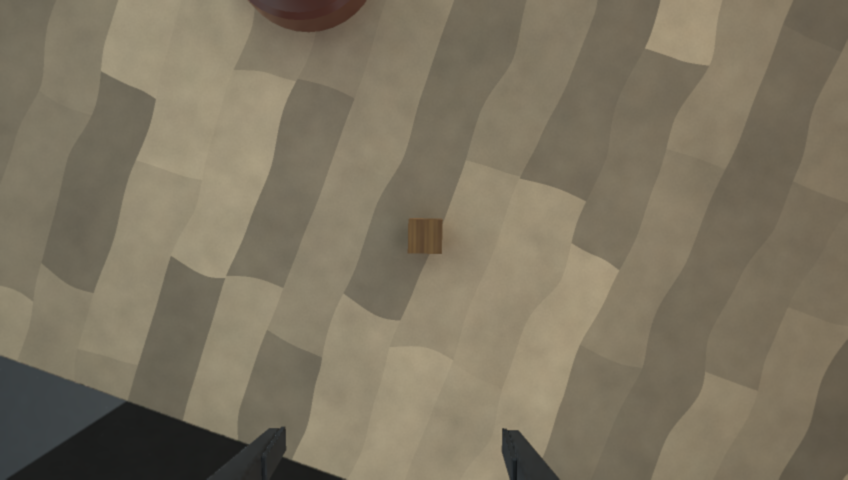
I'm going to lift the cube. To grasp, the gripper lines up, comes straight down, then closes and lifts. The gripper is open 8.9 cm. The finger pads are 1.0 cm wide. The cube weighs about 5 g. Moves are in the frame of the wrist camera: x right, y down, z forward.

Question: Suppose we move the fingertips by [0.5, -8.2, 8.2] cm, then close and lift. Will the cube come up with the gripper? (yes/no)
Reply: yes

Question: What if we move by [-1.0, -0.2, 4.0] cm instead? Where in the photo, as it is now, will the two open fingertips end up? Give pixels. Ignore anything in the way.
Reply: [293, 397] and [468, 399]

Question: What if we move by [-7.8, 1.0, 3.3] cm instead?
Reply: [151, 426] and [330, 428]

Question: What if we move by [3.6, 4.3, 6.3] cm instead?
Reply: [386, 461] and [544, 462]
